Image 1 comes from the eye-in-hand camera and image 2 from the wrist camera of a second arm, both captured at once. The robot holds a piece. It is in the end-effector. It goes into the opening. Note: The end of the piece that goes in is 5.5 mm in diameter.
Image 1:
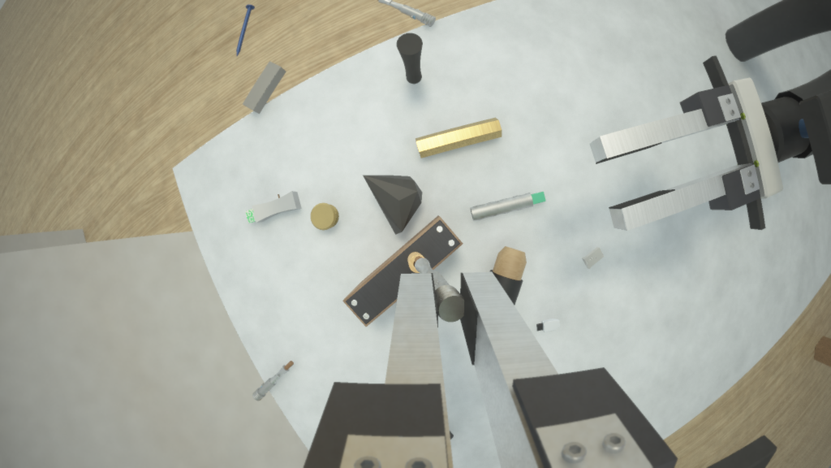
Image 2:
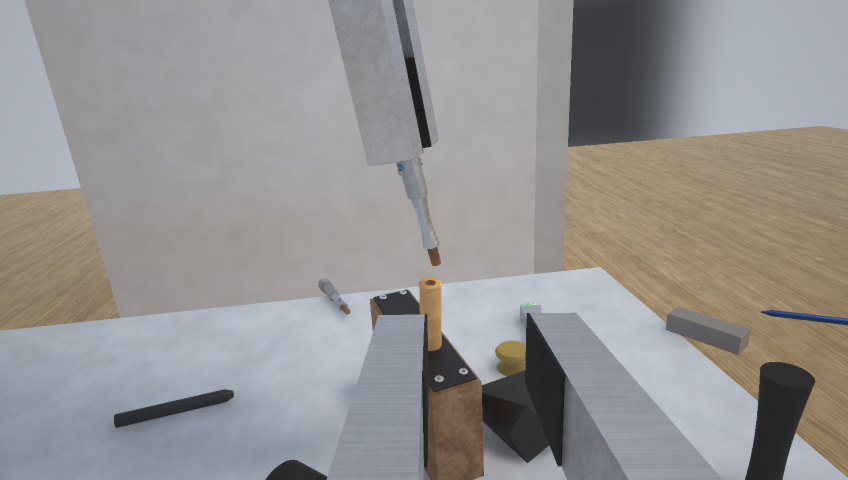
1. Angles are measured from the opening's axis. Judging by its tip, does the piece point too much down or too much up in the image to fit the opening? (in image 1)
up

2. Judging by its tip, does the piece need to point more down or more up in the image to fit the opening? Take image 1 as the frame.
down

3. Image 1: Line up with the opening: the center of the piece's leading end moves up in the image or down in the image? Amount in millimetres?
Down, 3.5 mm

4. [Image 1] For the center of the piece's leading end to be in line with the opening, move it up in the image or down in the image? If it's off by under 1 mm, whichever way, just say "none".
Down

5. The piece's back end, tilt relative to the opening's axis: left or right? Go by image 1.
Right

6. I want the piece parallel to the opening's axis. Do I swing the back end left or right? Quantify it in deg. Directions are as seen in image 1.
Left, 7 degrees
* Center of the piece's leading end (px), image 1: [418, 260]
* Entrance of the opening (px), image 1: [418, 264]
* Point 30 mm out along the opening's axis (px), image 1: [420, 268]
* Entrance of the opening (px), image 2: [430, 282]
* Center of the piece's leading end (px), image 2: [436, 263]
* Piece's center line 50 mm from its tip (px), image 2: [413, 180]
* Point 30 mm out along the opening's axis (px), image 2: [429, 233]
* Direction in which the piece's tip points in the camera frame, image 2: [0.24, 0.84, 0.50]
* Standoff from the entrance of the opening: 12.5 mm
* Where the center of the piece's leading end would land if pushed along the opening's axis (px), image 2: [436, 283]
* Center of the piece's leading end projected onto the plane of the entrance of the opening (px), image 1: [417, 258]

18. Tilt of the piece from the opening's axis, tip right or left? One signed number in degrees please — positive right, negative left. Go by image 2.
13

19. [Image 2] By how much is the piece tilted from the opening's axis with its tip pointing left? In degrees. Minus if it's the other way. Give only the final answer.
-13
